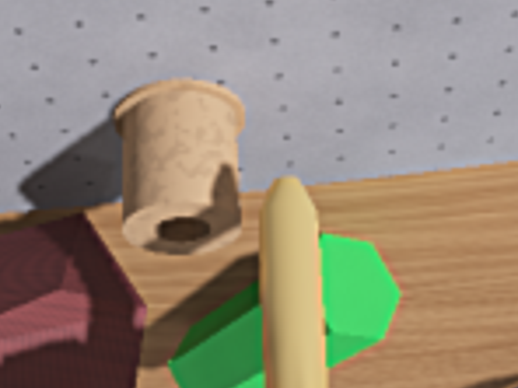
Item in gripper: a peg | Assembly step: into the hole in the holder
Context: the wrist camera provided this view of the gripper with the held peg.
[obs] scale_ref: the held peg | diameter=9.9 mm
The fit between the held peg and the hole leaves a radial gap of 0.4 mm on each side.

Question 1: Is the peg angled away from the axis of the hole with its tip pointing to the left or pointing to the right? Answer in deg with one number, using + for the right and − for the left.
1
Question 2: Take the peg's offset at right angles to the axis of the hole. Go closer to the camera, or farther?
Farther.
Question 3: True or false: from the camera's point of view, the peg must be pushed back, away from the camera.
True
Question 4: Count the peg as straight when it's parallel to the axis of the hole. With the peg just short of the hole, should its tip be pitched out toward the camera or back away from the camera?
Back away from the camera
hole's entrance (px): [182, 229]
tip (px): [285, 182]
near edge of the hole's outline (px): [180, 216]
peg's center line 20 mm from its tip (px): [291, 293]
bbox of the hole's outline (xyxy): [153, 216, 210, 242]
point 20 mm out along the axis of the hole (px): [184, 330]
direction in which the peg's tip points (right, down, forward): [0.00, -0.84, 0.54]
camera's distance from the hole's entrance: 18.4 cm
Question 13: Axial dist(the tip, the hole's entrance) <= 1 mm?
yes
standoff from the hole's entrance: 0.04 cm
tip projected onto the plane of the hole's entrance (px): [285, 180]
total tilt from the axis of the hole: 5 degrees
